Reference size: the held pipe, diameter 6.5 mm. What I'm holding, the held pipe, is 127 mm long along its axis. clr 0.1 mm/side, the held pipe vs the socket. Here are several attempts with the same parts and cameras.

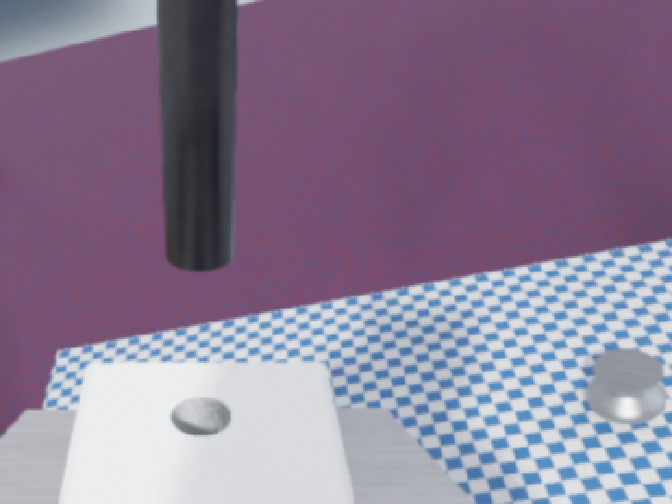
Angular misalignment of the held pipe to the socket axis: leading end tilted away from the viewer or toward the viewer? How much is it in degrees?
0°

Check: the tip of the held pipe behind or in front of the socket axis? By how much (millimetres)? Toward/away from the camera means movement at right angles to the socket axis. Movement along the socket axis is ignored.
0.0 mm

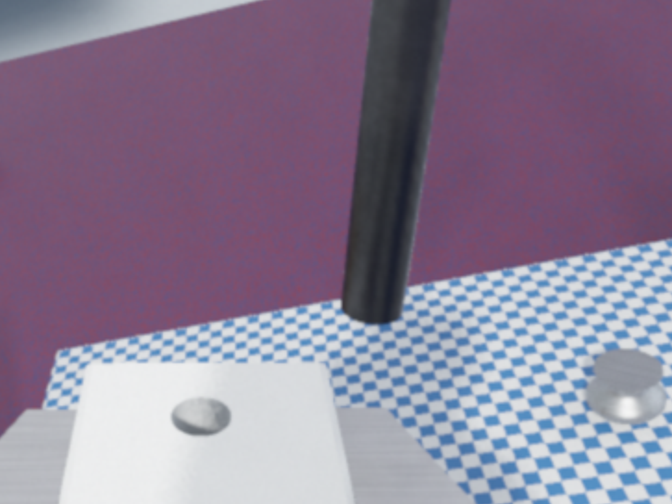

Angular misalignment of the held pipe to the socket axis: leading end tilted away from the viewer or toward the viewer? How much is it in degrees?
0°

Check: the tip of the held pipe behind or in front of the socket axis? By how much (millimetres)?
5.7 mm behind

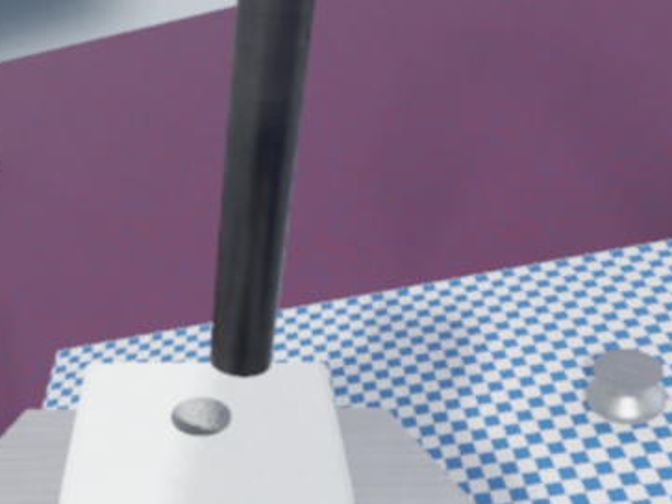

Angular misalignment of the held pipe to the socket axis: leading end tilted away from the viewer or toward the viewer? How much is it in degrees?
5° toward

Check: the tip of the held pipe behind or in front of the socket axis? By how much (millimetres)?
0.1 mm behind

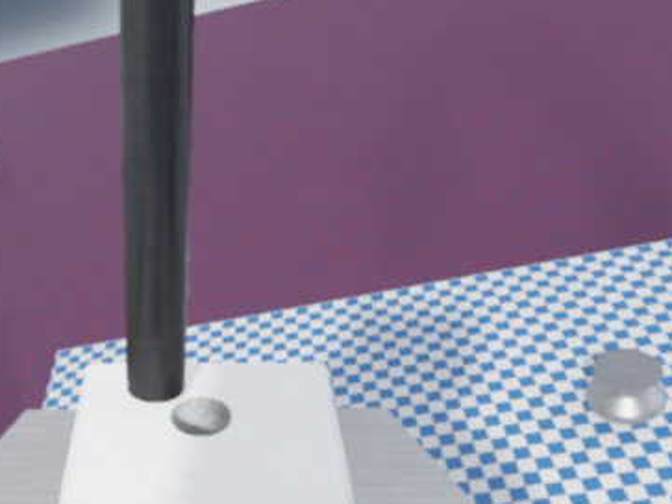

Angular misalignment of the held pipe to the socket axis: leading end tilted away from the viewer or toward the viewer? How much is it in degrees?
3° toward

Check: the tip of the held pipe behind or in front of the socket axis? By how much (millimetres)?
3.7 mm behind
